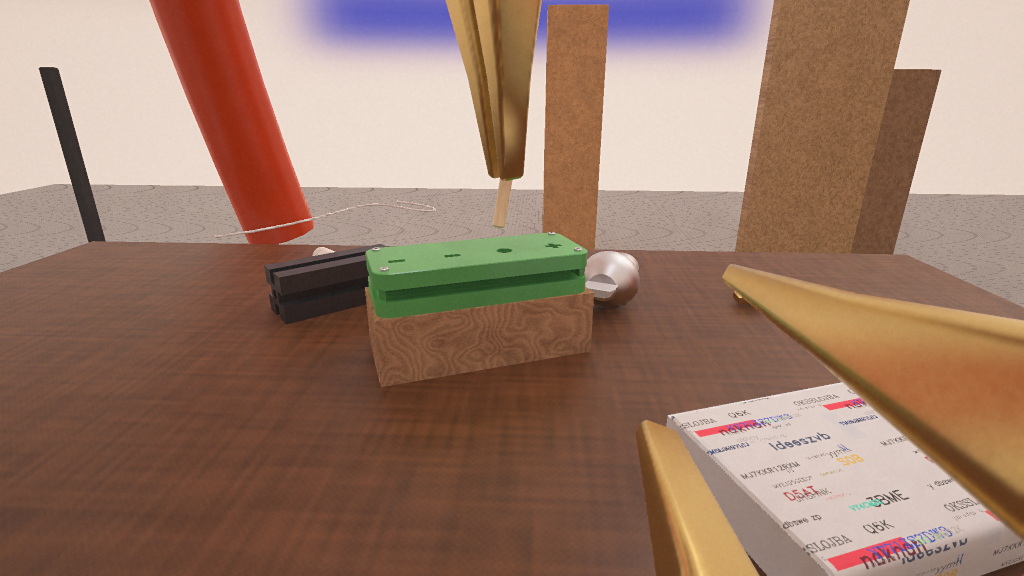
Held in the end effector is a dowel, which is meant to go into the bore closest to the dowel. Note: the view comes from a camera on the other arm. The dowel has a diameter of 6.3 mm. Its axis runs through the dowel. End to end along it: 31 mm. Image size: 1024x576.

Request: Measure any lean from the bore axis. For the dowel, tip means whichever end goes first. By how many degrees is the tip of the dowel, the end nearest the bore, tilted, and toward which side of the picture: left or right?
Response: 10° to the left
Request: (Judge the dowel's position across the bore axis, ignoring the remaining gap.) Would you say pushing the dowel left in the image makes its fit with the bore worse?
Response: Yes
